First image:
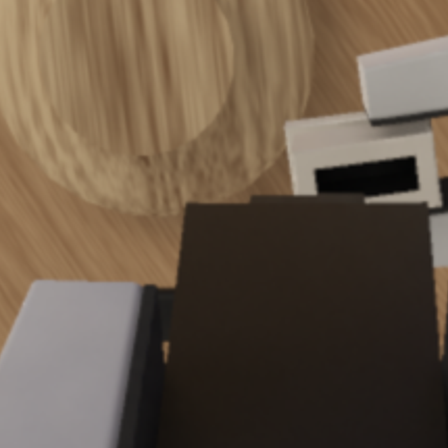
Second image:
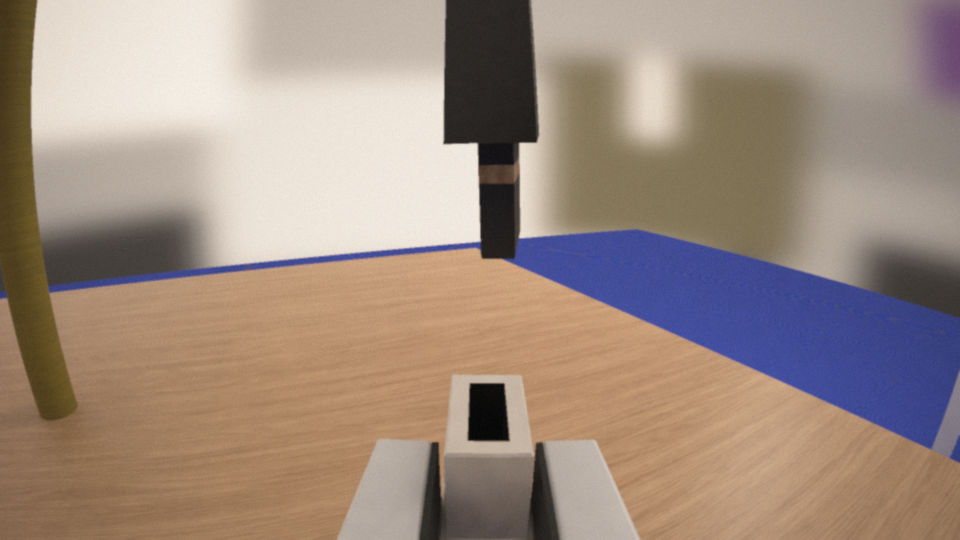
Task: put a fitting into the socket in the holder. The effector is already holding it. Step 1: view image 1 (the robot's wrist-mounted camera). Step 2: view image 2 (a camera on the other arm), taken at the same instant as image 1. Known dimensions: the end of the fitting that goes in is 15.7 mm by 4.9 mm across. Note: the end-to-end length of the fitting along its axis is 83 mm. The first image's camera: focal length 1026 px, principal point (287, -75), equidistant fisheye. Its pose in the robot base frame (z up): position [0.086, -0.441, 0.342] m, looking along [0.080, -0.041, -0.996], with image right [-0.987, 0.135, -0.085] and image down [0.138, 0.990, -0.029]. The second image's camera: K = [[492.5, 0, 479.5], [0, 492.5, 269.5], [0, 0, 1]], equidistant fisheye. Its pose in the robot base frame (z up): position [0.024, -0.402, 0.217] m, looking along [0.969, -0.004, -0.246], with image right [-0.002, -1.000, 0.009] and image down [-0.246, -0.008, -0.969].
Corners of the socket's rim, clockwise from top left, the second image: (469, 382), (504, 383), (509, 441), (467, 441)
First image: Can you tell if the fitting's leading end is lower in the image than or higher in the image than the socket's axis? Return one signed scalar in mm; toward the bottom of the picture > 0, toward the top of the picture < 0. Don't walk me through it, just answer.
-0.8
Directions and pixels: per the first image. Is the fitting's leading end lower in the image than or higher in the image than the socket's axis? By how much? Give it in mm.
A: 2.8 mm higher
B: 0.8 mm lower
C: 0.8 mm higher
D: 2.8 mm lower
C
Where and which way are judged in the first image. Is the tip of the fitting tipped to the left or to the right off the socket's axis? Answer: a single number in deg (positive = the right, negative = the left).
-1
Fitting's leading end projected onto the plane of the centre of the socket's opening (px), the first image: (309, 175)
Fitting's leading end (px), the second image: (502, 245)
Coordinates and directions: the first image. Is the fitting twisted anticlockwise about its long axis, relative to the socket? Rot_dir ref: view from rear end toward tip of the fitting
No
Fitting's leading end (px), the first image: (307, 210)
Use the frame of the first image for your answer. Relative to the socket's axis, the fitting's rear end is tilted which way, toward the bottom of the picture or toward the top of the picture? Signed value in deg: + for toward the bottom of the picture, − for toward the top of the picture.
2
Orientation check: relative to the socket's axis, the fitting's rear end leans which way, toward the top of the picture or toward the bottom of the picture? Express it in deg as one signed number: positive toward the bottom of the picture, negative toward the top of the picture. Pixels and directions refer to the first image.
2
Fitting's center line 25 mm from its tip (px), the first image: (306, 268)
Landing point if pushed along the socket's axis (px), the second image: (498, 380)
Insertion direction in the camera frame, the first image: [0.03, 0.04, 1.00]
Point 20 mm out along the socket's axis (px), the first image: (372, 208)
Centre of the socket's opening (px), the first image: (366, 180)
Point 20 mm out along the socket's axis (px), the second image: (490, 291)
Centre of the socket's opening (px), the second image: (487, 409)
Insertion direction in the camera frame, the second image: [-0.01, 0.95, 0.30]
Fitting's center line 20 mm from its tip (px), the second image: (499, 117)
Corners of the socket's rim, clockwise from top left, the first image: (313, 168), (415, 154), (420, 190), (318, 204)
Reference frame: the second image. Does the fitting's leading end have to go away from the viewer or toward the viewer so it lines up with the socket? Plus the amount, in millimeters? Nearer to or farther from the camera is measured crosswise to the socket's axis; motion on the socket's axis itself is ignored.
9.2 mm toward
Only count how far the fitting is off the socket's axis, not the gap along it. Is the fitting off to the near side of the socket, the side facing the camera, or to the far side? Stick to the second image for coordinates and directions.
far
